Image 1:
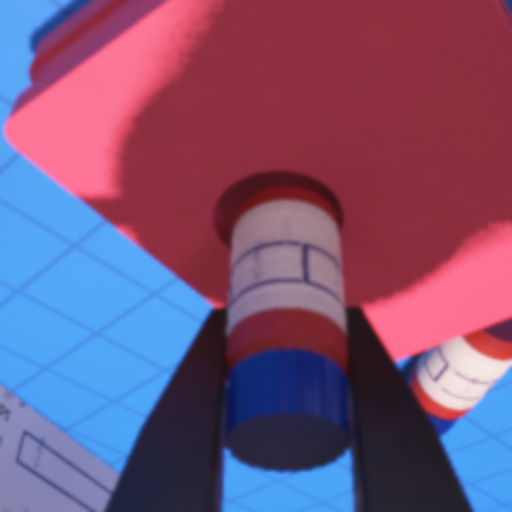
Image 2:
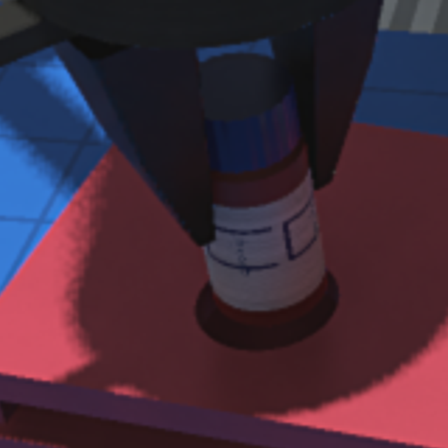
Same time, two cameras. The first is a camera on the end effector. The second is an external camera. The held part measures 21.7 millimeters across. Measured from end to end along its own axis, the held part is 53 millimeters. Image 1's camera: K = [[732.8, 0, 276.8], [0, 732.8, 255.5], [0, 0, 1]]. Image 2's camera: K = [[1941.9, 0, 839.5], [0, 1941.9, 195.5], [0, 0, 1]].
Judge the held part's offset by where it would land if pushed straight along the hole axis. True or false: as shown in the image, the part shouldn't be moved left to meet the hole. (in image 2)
False
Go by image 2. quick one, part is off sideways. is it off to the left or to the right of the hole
to the right
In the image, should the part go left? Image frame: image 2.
Yes
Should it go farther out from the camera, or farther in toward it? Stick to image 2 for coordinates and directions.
Farther in toward the camera, 1.4 mm.
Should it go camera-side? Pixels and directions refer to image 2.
Yes.
